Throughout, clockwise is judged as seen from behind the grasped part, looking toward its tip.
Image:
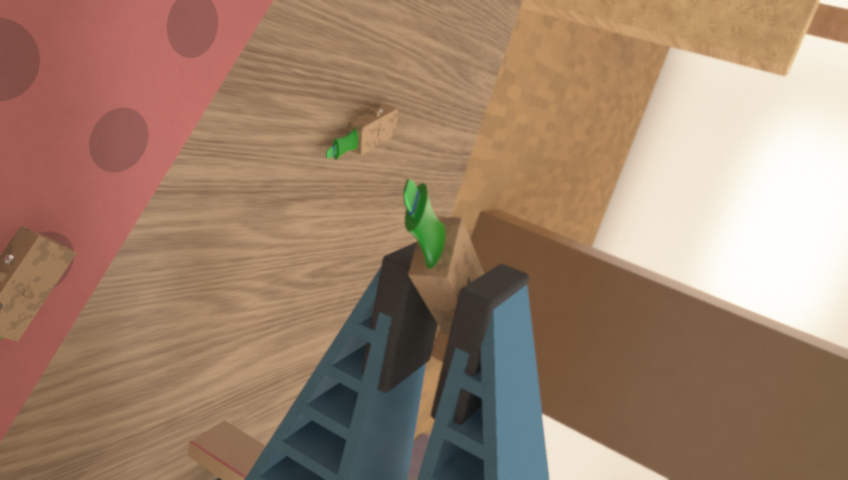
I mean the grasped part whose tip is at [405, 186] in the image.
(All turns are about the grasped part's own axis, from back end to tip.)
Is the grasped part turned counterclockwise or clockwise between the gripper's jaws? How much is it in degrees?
clockwise, 17 deg
